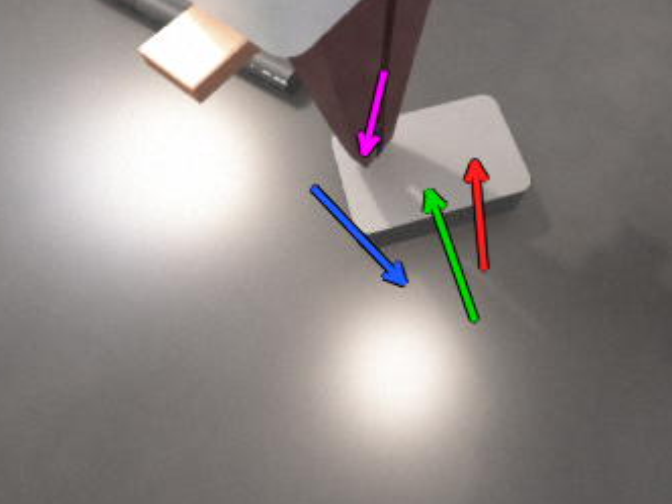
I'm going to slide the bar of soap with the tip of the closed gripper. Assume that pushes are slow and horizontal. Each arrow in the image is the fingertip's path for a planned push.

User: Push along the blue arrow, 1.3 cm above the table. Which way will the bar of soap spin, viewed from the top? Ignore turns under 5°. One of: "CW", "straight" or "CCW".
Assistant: CCW
